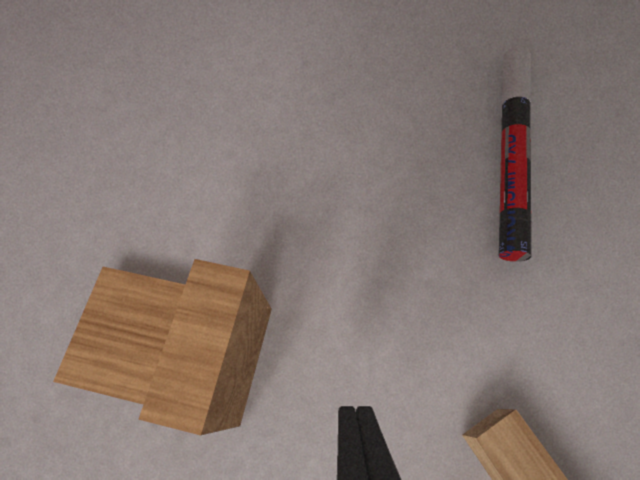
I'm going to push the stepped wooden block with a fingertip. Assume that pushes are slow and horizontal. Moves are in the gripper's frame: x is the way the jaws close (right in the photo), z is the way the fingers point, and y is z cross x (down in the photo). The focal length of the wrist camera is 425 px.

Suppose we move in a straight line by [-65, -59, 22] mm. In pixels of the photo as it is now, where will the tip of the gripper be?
[195, 260]

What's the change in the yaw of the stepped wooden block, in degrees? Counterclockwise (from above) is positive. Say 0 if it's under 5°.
32

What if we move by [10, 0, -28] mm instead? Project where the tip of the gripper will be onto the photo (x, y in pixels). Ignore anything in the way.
[395, 465]

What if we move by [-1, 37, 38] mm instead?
[348, 471]

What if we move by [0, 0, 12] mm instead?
[353, 412]

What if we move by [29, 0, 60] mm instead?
[404, 375]
